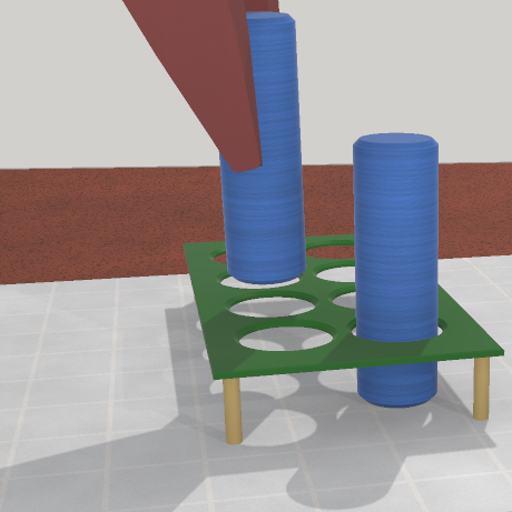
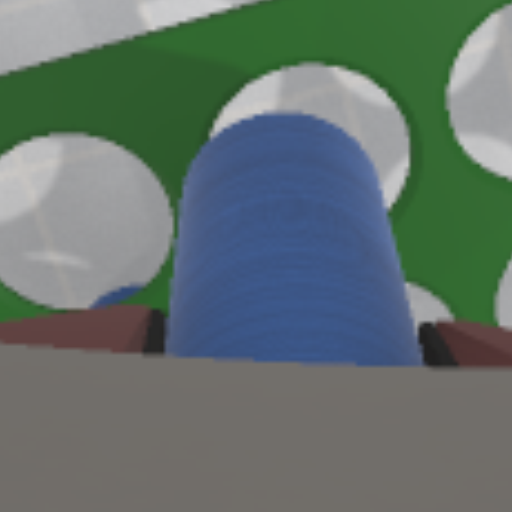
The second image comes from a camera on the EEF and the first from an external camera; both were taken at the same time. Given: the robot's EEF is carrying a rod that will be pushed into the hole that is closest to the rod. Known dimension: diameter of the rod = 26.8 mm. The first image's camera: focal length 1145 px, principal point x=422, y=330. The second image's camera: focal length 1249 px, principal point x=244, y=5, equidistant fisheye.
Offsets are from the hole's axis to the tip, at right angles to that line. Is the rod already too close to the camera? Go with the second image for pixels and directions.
Yes

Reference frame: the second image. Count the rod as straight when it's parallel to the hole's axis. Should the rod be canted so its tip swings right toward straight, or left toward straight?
Left

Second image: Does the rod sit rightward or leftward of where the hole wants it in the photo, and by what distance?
Leftward, 5.0 mm
